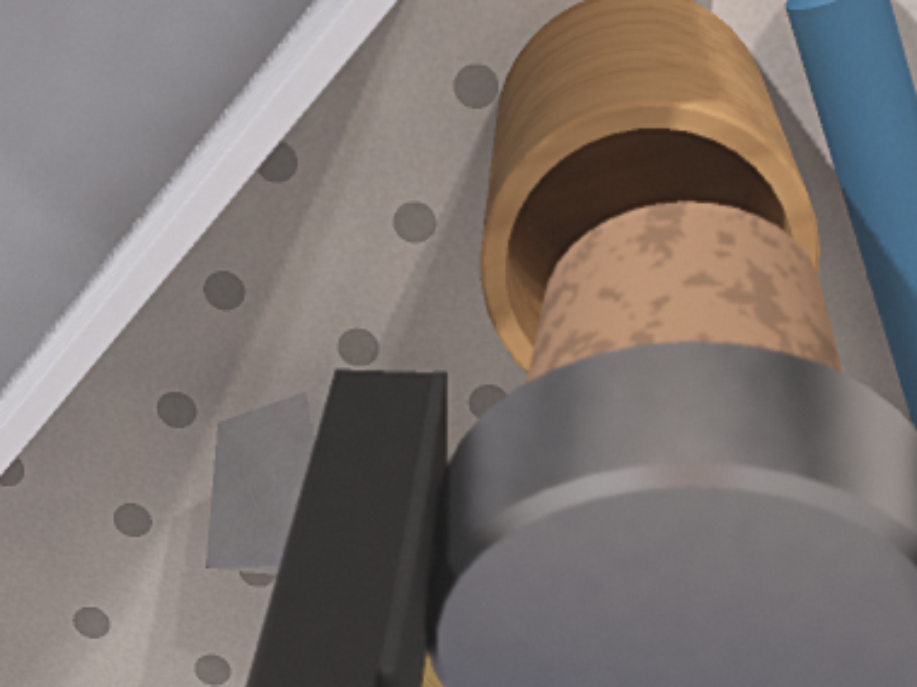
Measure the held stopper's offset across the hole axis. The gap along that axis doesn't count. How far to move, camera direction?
2.5 mm away from the camera.
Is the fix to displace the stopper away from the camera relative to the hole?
Yes
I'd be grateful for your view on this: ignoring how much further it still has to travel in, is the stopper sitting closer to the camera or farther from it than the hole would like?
closer
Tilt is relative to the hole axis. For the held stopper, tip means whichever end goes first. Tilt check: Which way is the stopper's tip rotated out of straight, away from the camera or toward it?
The tip is rotated 19° toward the camera.
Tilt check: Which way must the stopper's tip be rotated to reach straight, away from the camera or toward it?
The tip must be rotated 19° away from the camera.
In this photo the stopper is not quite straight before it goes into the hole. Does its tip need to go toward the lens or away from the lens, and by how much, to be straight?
Away from the lens, 19°
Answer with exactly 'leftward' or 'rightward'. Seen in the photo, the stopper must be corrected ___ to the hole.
leftward
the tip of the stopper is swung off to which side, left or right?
right
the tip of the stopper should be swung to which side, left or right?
left
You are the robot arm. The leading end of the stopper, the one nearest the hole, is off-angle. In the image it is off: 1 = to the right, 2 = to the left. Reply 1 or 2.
1
